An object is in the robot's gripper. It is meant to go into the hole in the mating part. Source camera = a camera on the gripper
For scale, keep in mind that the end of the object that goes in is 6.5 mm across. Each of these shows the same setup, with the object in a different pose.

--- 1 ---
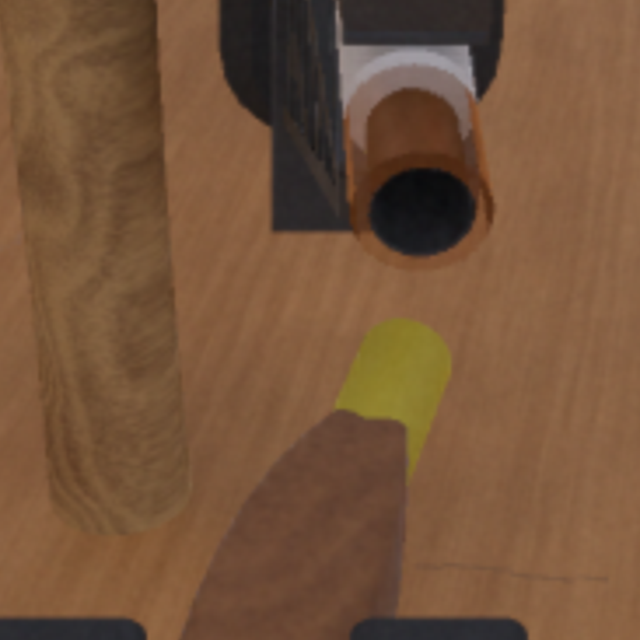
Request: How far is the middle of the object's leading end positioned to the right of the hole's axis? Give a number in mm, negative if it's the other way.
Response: -2
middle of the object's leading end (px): (407, 354)
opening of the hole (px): (422, 212)
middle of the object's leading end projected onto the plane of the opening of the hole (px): (406, 345)
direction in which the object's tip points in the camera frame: [0.30, -0.49, 0.82]

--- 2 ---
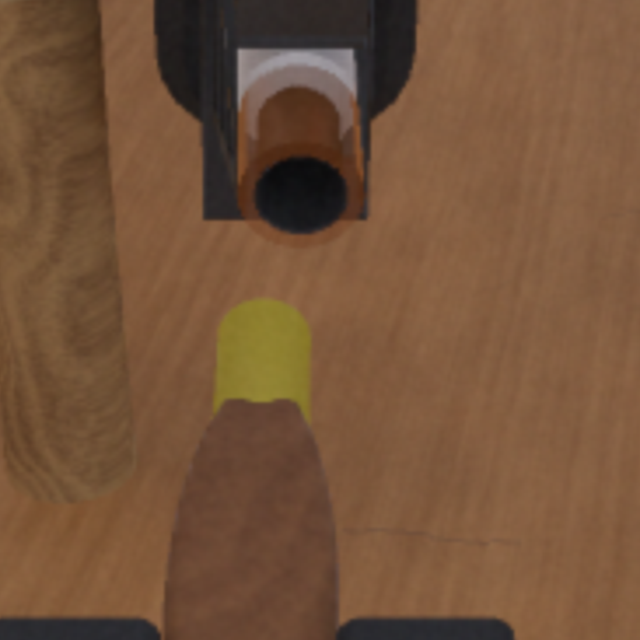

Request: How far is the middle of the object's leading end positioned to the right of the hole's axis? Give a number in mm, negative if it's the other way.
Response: -3
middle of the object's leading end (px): (264, 333)
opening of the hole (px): (301, 195)
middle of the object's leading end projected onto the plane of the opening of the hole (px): (263, 195)
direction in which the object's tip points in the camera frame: [0.03, -0.52, 0.85]
